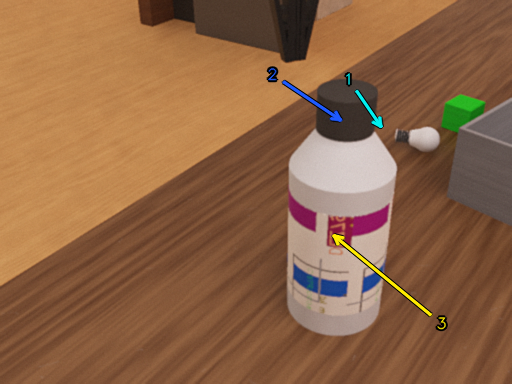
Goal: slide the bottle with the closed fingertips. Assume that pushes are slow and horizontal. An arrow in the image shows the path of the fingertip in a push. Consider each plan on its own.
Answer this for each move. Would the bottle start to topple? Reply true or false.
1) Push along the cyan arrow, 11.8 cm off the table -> true
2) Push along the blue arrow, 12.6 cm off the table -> true
